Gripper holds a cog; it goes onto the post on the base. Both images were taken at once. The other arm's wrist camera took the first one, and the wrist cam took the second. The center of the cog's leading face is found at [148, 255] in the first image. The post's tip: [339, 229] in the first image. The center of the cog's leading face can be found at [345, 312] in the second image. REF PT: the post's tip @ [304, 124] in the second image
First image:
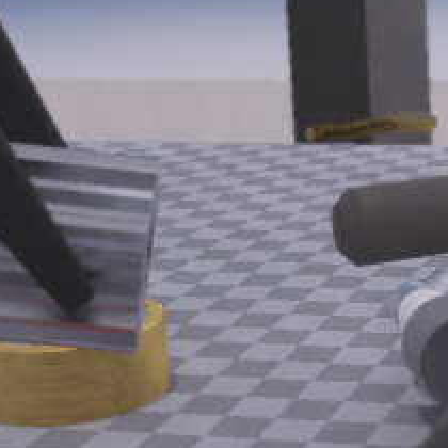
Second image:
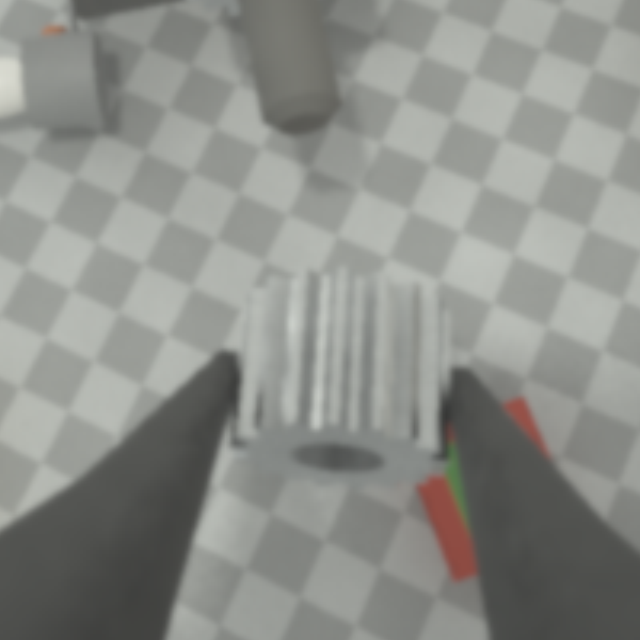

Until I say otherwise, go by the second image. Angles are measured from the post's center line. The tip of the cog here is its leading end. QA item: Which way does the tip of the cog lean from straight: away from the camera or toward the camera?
The tip leans 12.2° away from the camera.
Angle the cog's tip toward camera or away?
toward
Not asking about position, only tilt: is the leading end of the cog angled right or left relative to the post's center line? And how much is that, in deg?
Right, 13.9 degrees
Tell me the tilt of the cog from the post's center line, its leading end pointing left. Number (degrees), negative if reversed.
-13.9
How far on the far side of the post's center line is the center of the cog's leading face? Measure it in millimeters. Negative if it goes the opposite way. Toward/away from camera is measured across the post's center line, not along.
0.1
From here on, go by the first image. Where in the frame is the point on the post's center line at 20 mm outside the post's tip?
[196, 248]
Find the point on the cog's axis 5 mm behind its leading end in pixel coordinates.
[109, 251]
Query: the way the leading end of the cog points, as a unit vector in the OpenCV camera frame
[0.97, 0.12, 0.19]
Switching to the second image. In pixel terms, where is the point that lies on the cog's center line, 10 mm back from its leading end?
[341, 386]
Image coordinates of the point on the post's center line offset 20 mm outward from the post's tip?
[334, 264]
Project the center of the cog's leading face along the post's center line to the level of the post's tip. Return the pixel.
[304, 124]
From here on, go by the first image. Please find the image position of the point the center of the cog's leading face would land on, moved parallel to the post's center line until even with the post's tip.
[339, 229]
